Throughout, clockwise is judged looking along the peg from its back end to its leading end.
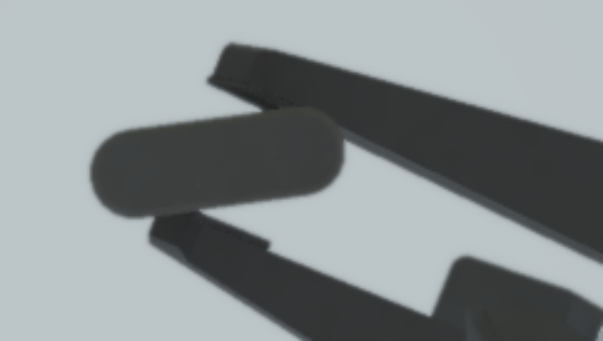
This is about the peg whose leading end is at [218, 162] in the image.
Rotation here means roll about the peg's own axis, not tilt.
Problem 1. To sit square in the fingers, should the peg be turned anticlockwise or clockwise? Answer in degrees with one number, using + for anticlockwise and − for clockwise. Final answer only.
+30
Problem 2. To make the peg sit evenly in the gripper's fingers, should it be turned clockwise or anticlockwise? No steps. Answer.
Anticlockwise
